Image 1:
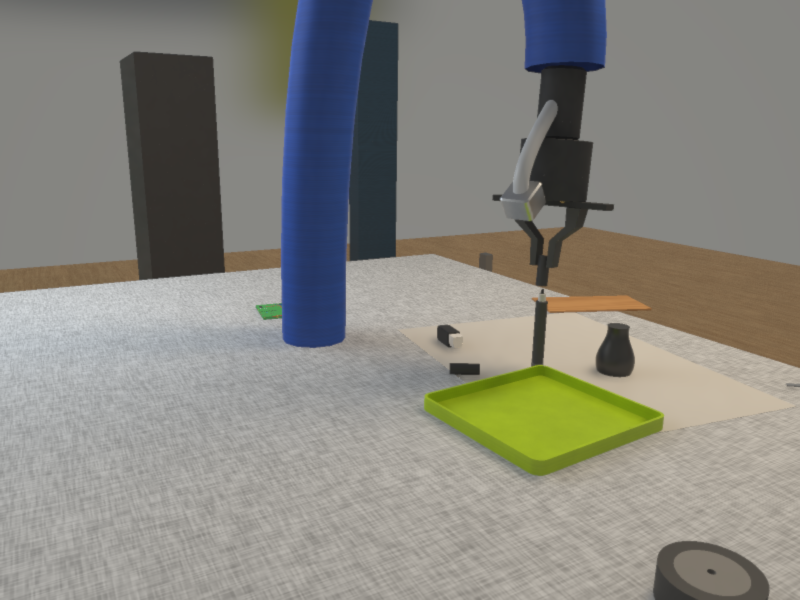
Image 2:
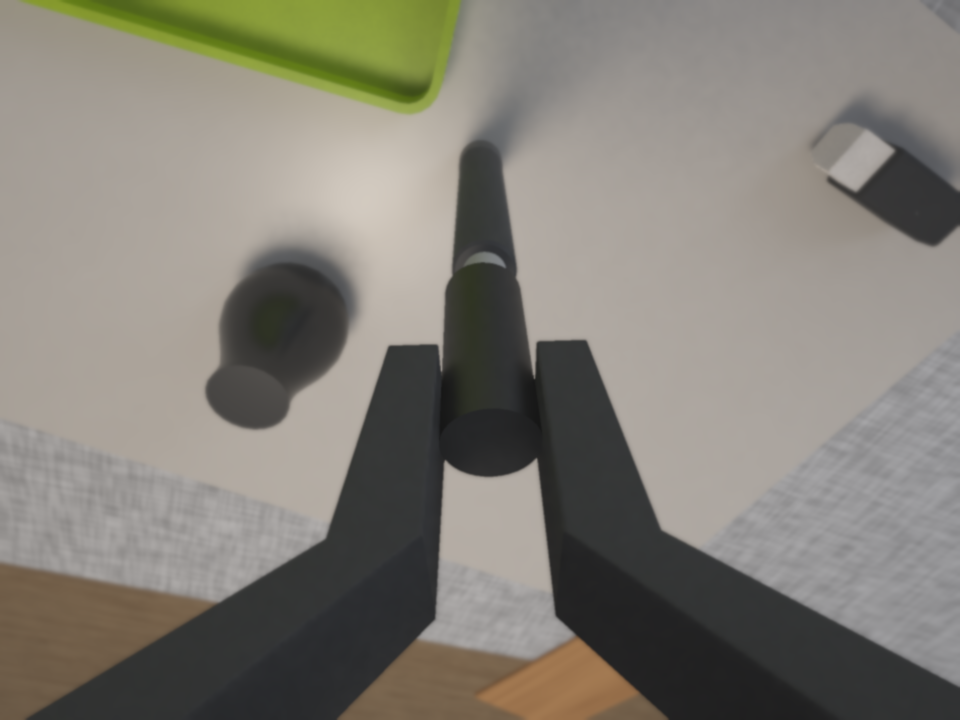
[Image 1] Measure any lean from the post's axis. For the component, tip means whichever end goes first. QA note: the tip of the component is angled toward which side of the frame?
Left
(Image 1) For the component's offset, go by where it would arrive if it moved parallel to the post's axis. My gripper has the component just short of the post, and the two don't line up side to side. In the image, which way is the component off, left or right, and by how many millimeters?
Left, 1.5 mm
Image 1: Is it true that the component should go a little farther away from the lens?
Yes
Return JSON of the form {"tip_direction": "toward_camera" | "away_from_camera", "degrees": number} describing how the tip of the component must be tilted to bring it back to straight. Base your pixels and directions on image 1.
{"tip_direction": "away_from_camera", "degrees": 6}
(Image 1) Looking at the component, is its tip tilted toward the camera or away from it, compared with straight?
toward
